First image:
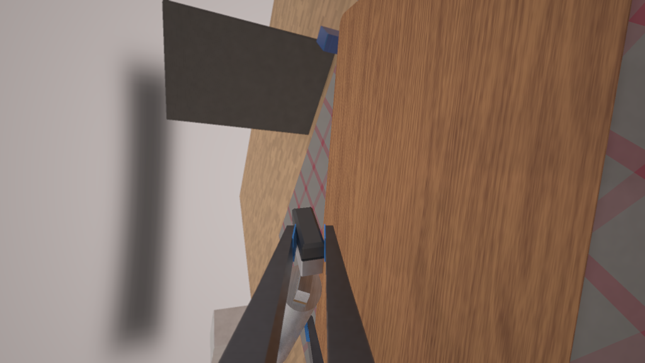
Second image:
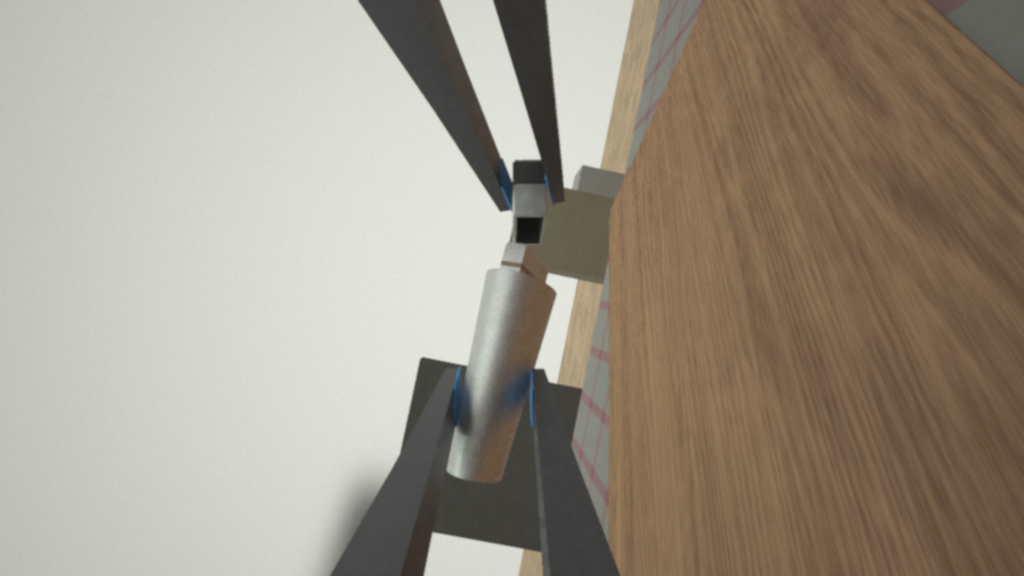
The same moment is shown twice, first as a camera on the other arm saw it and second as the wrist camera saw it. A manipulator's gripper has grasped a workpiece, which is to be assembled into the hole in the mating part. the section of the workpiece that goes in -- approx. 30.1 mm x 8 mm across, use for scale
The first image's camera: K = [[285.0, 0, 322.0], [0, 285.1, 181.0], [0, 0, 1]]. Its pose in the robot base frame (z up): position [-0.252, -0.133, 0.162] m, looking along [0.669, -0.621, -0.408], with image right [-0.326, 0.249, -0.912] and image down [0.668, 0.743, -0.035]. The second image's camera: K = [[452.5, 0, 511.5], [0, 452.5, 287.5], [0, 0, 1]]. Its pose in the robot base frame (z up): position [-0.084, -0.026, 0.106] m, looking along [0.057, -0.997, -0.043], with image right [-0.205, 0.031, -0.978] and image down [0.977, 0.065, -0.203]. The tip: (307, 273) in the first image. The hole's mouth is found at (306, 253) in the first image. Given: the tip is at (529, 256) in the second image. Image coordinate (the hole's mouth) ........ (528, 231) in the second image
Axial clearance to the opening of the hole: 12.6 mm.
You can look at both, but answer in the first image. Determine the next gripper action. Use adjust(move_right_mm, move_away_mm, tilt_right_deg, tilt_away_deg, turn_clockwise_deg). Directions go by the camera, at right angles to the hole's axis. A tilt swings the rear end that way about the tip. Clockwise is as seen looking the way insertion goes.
adjust(-1.2, 5.6, 14, 3, 20)

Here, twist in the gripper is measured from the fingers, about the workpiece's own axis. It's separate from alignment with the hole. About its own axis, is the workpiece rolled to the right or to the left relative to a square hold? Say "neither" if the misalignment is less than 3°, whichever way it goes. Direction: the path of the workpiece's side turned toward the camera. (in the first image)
Left

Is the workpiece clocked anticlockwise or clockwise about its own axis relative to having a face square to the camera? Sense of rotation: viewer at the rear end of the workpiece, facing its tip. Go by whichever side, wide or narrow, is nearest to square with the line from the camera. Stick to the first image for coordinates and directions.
Clockwise
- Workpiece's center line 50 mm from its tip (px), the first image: (288, 321)
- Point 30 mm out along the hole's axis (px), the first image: (304, 284)
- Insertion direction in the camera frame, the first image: [0.06, -0.85, -0.53]
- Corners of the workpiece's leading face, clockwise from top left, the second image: (507, 242), (526, 244), (548, 269), (531, 267)
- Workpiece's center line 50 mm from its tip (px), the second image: (497, 382)
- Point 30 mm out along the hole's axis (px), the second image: (529, 302)
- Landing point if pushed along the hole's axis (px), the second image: (528, 226)
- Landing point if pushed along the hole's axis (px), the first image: (307, 260)
